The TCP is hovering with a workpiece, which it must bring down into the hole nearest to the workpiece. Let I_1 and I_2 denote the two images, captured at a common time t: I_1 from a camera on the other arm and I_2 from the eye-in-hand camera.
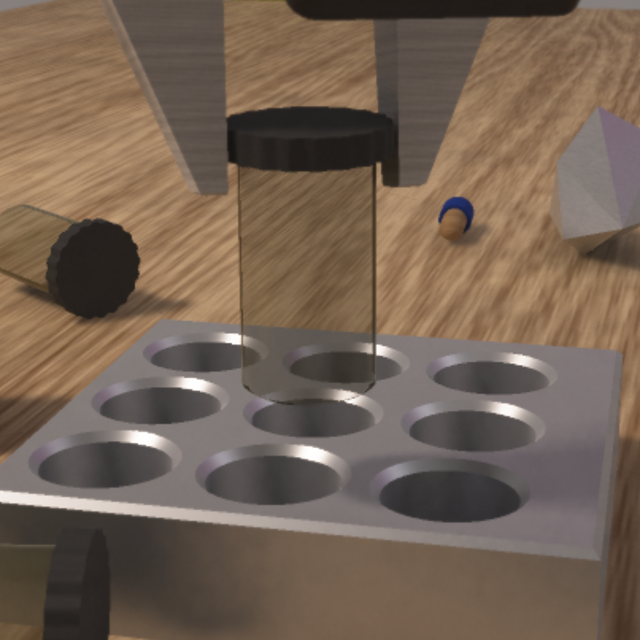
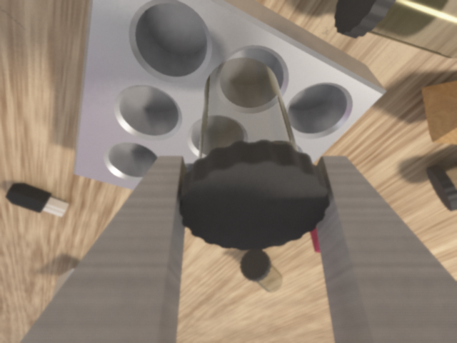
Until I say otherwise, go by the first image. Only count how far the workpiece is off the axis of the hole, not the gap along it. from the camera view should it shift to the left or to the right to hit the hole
to the left
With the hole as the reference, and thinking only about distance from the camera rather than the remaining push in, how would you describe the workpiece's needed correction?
Further from the camera
